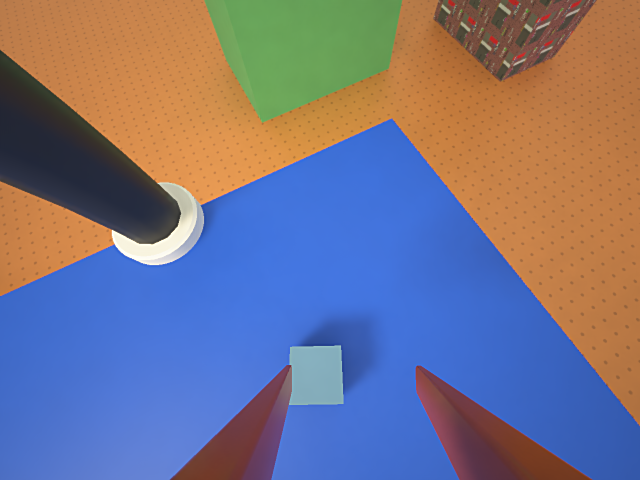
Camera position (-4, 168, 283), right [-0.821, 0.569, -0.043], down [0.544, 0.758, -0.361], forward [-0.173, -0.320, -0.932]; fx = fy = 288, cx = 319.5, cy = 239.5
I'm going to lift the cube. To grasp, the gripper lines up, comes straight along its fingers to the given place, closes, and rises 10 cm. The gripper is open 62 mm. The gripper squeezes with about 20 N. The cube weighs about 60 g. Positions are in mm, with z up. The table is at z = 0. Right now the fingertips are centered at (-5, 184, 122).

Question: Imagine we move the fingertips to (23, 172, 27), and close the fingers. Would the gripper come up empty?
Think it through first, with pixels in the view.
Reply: Open fingertips: (270, 376) and (347, 376)
Their height above the table: 27 mm
Way in: clear.
The fingers overlap it by 17 mm from their tips.
Width at the pads: 40 mm
Once gripped, the pads press on it head-on.
Weight: about 60 g
Center of mass: (317, 372)
The pads can hold that.
Answer: No.
